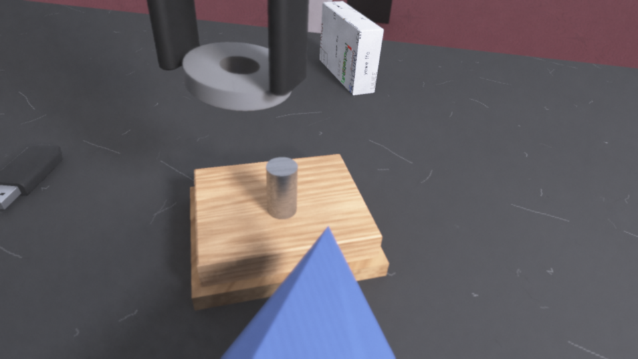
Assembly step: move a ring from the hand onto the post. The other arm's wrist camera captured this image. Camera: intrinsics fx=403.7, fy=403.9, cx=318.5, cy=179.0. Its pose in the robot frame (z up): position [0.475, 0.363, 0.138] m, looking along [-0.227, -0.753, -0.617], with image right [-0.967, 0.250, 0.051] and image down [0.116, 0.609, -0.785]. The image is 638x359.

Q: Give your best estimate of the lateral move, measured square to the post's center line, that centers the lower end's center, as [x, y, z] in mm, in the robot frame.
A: [-13.4, 6.7, 0.0]
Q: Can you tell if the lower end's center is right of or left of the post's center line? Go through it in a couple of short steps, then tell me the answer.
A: Lower end at (239, 82), post at (281, 166)
Gap along the axis ≈ 32.6 mm
Pushed straight on, it lands at (245, 160)
Its miss has a component of 36.5 px left
Scale that way ≈ 2.58 px/mm
Offset = 36.5 / 2.58 = 14.1 mm
So: Left
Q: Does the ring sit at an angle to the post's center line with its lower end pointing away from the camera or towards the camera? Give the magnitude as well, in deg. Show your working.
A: If it were straight, the ring would be seen about 65° from end-on
It's seen about 62° from end-on
Its back end leans 65 - 62 = 3° towards the camera, so its lower end points away from the camera
So: Away, 3 degrees
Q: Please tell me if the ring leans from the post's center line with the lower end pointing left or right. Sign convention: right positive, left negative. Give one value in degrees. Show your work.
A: Lower end at (239, 82)
10 mm back along its center line: (240, 55)
If it were straight, that would be at (237, 54)
The difference has a component of 3.0 px right
At about 3.1 px/mm, that's 3.0 / 3.1 = 1.0 mm
Its back end leans asin(1.0 / 10) = 6° that way, so its lower end points left
So: -6
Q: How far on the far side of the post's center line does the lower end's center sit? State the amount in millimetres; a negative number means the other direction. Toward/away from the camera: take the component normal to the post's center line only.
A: 5.0
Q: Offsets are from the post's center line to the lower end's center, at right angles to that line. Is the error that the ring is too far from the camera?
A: Yes
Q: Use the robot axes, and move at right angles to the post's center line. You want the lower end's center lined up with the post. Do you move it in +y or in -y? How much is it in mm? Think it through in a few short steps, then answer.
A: Move right ≈ 14.1 mm, along [-0.99, 0.12, 0.00]
Move away from the camera ≈ -5.0 mm, along [-0.12, -0.99, 0.00]
y: 14.1 × 0.12 + -5.0 × -0.99 = 6.6 mm
So: +y, 6.6 mm
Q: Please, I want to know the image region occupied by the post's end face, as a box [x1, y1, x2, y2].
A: [265, 157, 297, 176]
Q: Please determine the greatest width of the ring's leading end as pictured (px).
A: 107 px
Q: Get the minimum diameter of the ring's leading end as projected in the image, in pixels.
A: 52 px
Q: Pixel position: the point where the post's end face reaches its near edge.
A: (282, 176)
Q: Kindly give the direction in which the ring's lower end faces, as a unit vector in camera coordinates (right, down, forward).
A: [-0.15, 0.75, 0.65]
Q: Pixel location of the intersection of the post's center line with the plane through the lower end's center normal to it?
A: (281, 88)
